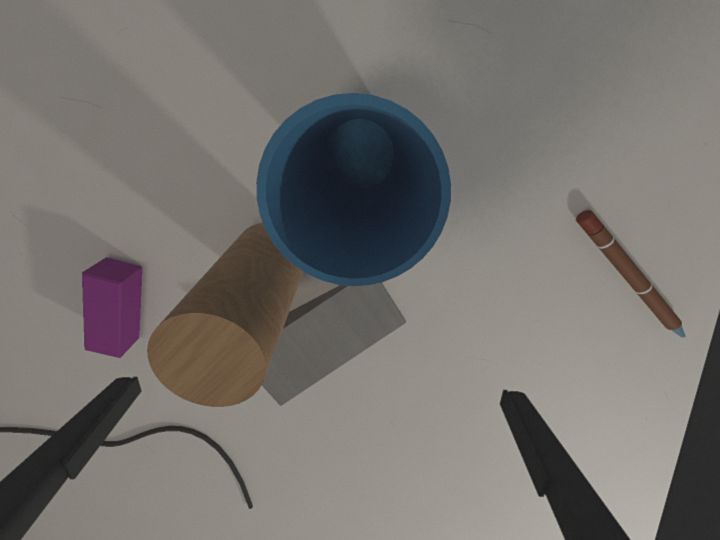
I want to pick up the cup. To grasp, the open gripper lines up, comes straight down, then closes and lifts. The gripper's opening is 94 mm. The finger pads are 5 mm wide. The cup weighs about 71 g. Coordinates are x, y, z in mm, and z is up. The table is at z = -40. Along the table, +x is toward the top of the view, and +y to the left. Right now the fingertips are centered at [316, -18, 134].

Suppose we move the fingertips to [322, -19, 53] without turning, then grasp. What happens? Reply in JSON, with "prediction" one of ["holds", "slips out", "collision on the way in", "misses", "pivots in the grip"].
{"prediction": "slips out"}
